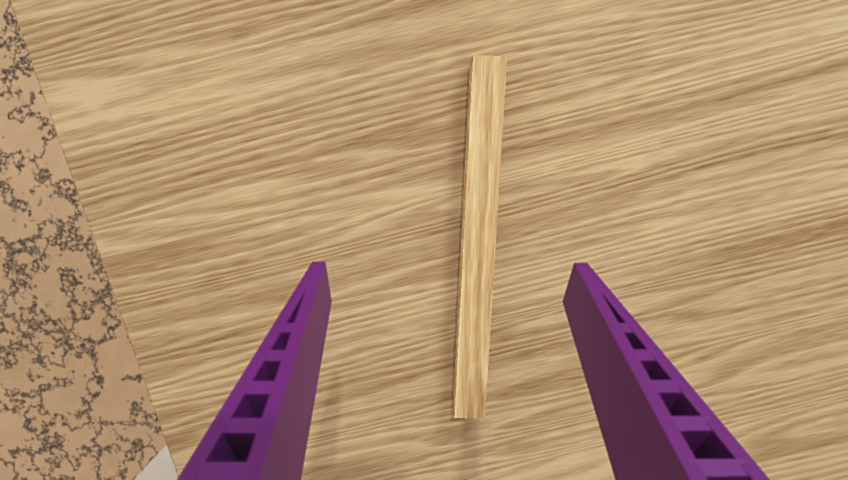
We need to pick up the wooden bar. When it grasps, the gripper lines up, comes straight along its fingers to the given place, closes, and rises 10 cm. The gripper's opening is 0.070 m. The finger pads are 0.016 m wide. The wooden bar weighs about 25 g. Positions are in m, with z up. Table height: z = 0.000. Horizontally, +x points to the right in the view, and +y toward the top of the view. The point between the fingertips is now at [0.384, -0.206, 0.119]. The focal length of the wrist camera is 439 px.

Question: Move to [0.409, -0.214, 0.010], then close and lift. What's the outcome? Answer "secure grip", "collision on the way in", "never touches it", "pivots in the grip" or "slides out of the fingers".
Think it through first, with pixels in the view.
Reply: Open fingertips: [414, 249] and [543, 249]
Their height above the table: 0.010 m
Way in: clear.
The fingers overlap it by 0.007 m from their tips.
Width at the pads: 0.017 m
Once gripped, the pads press on it head-on.
Weight: about 25 g
Center of mass: [477, 245]
The pads can hold that.
Answer: secure grip

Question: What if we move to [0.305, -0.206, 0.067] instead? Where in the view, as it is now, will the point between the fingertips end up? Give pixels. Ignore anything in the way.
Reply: [246, 252]

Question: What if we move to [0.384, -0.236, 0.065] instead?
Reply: [438, 321]

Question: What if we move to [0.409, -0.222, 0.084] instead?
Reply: [507, 299]

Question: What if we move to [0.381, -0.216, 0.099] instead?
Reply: [435, 295]

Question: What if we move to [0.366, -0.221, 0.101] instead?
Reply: [391, 311]

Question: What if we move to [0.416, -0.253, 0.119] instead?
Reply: [551, 430]

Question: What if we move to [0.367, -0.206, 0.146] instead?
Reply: [385, 310]
